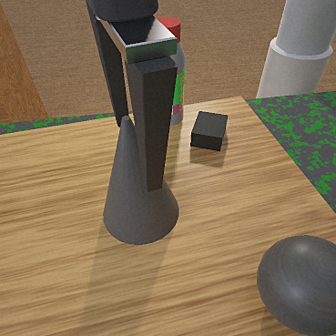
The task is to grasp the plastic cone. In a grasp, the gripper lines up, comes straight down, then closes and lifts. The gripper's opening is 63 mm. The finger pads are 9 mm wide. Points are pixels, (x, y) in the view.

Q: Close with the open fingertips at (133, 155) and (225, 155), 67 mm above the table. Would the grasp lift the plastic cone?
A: No.
